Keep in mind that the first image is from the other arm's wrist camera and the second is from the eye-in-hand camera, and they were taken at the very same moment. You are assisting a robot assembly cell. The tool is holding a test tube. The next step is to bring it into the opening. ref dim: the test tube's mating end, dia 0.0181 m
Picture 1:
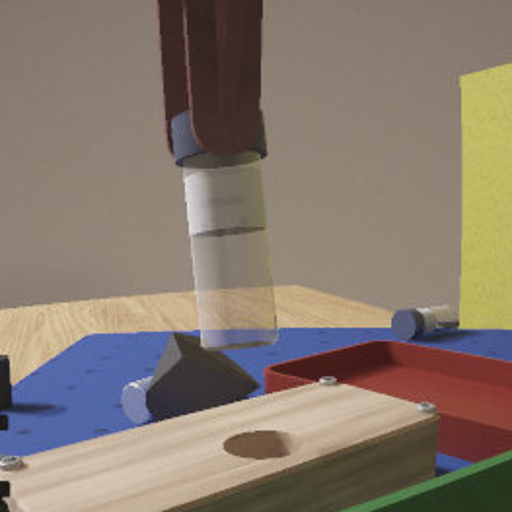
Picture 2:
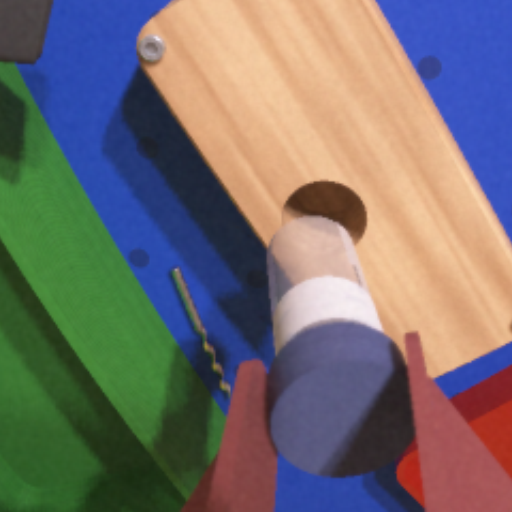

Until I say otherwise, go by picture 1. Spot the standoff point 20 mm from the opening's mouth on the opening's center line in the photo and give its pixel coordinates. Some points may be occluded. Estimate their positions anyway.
(261, 367)
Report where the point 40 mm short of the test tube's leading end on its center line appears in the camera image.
(223, 179)
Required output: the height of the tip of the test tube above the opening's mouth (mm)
26 mm
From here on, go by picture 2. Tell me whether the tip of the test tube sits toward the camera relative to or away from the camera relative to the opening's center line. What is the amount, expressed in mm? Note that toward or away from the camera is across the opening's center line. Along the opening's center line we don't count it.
Toward, 5 mm
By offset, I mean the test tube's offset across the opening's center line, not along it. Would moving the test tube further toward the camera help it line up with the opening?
No
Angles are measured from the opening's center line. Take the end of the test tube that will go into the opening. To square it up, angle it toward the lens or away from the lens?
Toward the lens
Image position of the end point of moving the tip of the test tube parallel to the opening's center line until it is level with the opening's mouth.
(313, 199)
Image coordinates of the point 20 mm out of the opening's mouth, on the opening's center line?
(323, 261)
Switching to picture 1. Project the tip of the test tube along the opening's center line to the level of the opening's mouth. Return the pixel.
(243, 449)
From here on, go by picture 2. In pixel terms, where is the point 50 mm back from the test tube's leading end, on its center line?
(342, 400)
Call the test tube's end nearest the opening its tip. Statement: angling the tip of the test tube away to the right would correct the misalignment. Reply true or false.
true
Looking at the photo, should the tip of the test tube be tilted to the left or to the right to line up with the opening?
To the right.
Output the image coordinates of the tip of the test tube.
(310, 254)
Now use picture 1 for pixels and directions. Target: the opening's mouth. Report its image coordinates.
(263, 444)
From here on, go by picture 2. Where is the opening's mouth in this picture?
(324, 219)
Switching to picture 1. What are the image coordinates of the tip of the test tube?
(240, 345)
